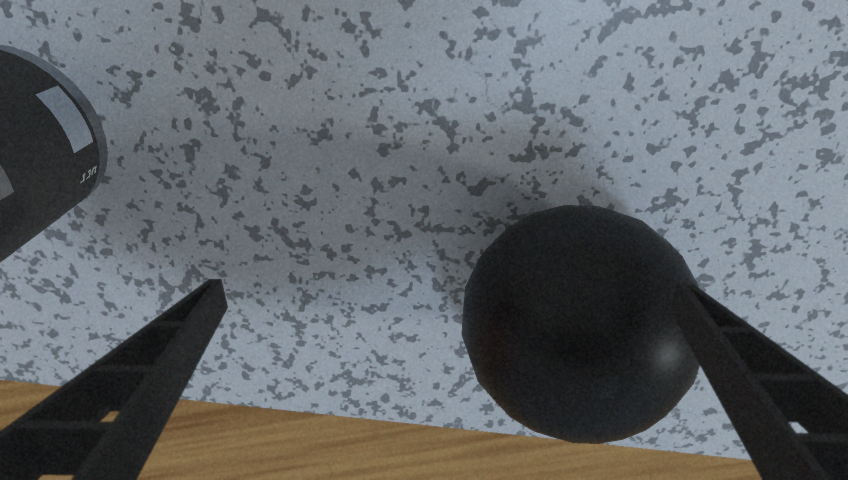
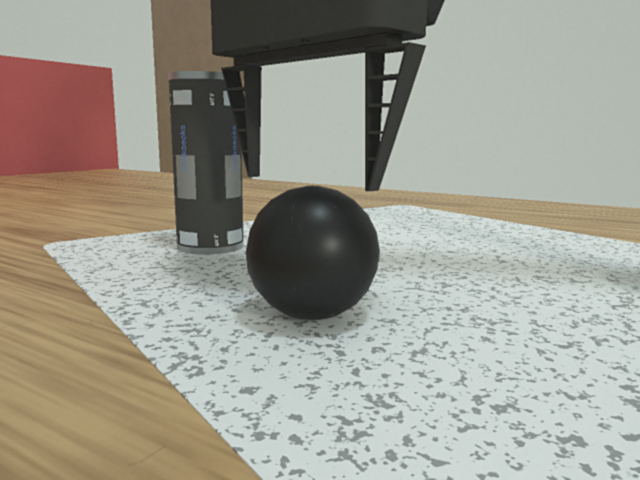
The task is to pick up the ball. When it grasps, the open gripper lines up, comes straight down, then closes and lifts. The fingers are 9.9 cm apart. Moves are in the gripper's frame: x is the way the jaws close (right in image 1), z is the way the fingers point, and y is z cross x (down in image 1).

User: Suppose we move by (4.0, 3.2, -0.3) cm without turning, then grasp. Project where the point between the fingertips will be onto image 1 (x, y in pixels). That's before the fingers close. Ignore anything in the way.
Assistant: (610, 413)

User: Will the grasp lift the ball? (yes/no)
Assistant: no

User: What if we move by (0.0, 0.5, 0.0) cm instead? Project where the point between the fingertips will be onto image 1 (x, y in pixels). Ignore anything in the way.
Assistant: (446, 314)

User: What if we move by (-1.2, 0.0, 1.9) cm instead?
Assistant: (397, 251)

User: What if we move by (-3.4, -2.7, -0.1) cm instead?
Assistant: (276, 183)

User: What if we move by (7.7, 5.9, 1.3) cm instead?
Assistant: (712, 439)
